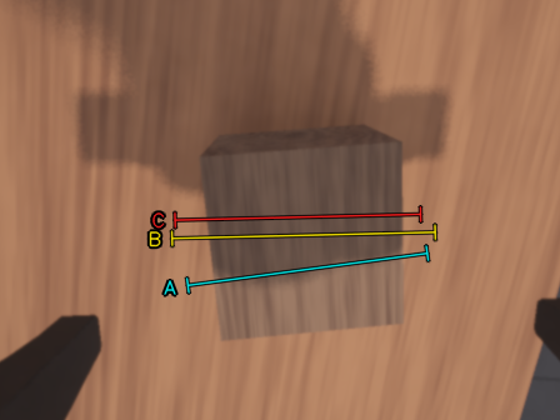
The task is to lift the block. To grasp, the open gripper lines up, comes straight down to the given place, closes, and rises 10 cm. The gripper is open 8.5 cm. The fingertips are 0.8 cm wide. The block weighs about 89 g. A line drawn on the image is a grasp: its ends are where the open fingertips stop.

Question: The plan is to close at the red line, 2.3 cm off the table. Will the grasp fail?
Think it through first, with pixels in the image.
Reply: Open fingertips: (175, 220) and (420, 214)
Way in: clear.
The fingers overlap it by 2.4 cm from their tips.
Width at the pads: 5.6 cm
Once gripped, the pads press on it head-on.
Weight: about 89 g
Center of mass: (301, 219), 0.0 cm horizontally from the middle of where it's gripped
The pads can hold that.
Answer: No
